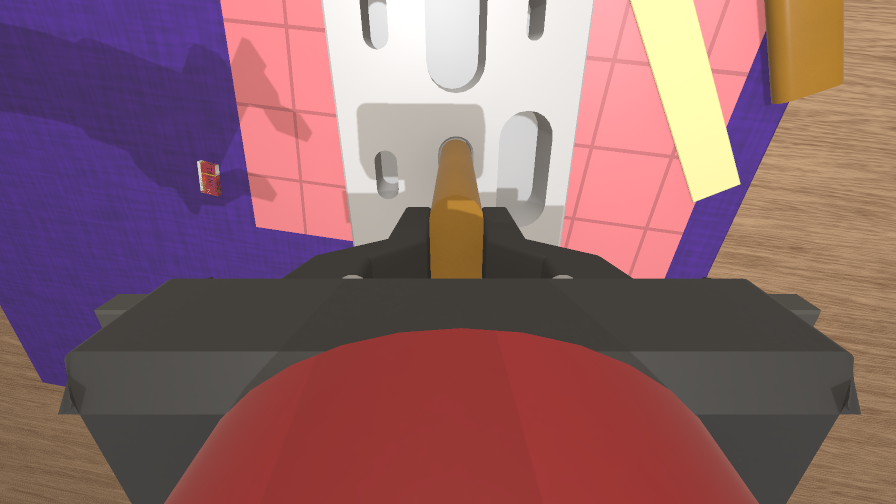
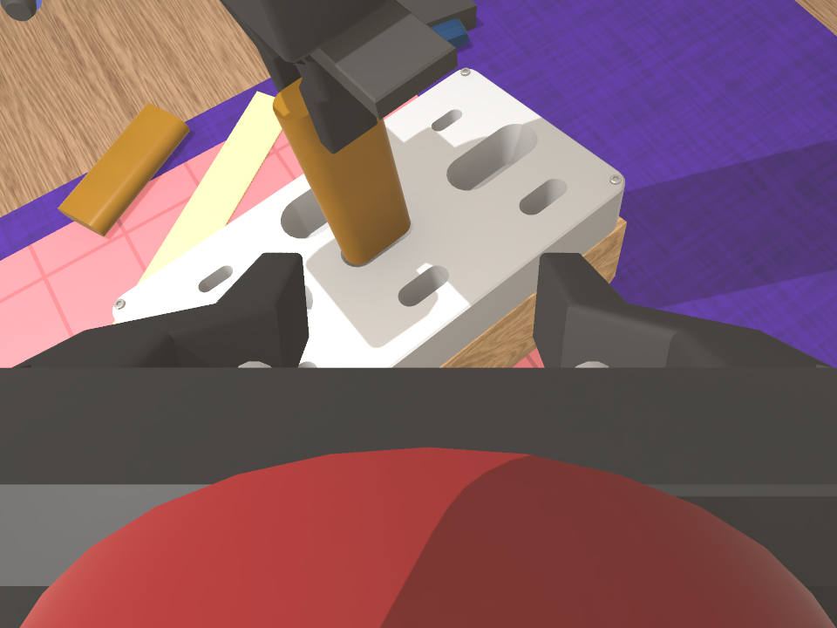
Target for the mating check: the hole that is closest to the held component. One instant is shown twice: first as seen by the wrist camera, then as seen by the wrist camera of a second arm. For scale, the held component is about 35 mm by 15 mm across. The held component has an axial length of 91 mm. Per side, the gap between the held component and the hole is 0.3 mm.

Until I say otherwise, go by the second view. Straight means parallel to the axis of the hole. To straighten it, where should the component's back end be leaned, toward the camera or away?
It should be leaned away from the camera.
